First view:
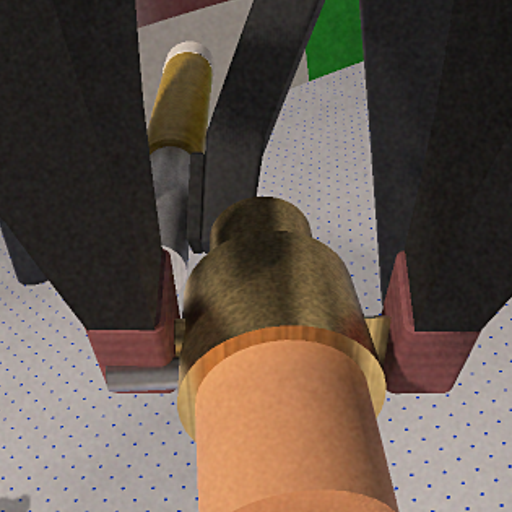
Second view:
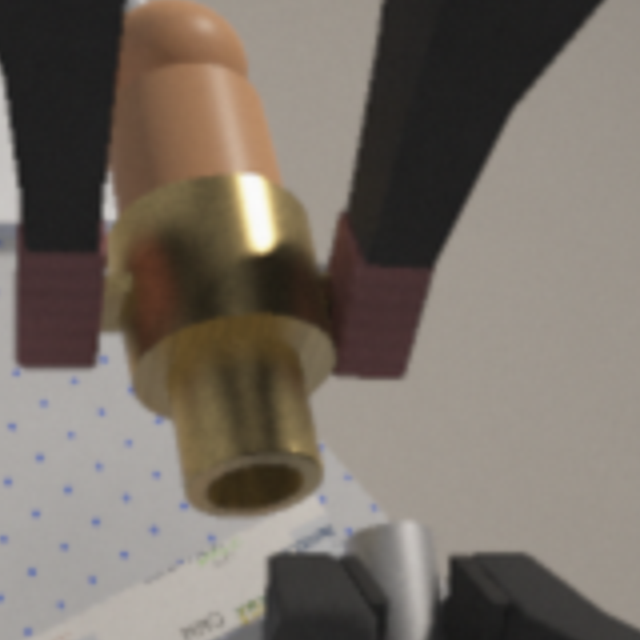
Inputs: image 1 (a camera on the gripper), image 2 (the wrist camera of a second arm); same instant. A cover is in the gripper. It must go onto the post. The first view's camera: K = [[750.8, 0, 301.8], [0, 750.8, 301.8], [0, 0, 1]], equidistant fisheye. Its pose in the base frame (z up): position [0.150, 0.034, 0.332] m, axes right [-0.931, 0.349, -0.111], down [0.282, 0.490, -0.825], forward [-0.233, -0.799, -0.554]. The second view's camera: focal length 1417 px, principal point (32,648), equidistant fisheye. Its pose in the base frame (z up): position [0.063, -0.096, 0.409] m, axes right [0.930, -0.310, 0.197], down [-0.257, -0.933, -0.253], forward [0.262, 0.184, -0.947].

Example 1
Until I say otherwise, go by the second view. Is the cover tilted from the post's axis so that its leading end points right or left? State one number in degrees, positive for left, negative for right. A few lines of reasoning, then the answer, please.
Leading end at (255,487)
50 mm back along its center line: (184,130)
If it were straight, that would be at (208,114)
The difference has a component of 26.4 px left
At about 8.2 px/mm, that's 26.4 / 8.2 = 3.2 mm
Its tail end leans asin(3.2 / 50) = 4° that way, so its leading end points right
Answer: -4

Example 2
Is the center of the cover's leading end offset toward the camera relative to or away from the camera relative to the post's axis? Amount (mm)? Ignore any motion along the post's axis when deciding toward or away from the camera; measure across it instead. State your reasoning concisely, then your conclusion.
The second view: leading end at (255,487), post at (387,540)
The first view: leading end at (260,238), post at (154,272)
Let g be the gap along the axis, d the offset away from the second view's camera, and s the offset to the right in the second view
s ≈ -13.6 mm
In the second view it looks 7.3 mm out along the axis: 0.93 g - 0.36 d - 0.02 s = 7.3
In the first view it looks -7.3 mm out along the axis: 0.57 g + 0.82 d - 0.07 s = -7.3
Solving: g = 2.9 mm, d = -12.1 mm
Answer: toward, 12.1 mm

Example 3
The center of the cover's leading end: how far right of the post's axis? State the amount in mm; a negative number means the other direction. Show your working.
Leading end at (255,487), post at (387,540)
Gap along the axis ≈ 2.9 mm
Pushed straight on, it lands at (258,513)
Its miss has a component of 125.6 px left
Scale that way ≈ 9.24 px/mm
Offset = 125.6 / 9.24 = 13.6 mm
Answer: -13.6

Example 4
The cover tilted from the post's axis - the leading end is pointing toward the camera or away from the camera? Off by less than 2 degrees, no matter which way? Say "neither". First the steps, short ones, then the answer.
Leading end at (255,487)
50 mm back along its center line: (184,130)
If it were straight, that would be at (208,114)
The difference has a component of 11.6 px away from the camera
At about 5.06 px/mm, that's 11.6 / 5.06 = 2.3 mm
Its tail end leans asin(2.3 / 50) = 3° that way, so its leading end points toward the camera
Answer: toward
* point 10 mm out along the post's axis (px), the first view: (148,310)
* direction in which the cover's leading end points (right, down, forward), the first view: [-0.12, -0.65, 0.75]
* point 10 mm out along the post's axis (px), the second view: (376,458)
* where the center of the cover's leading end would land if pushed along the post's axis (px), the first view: (259,228)

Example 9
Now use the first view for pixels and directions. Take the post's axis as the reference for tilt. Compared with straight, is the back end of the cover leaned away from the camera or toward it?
Away from the camera

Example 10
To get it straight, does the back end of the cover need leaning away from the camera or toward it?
Toward the camera

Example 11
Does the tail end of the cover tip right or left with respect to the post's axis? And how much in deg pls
right, 3 degrees

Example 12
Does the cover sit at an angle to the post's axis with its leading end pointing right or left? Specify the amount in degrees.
left, 3 degrees
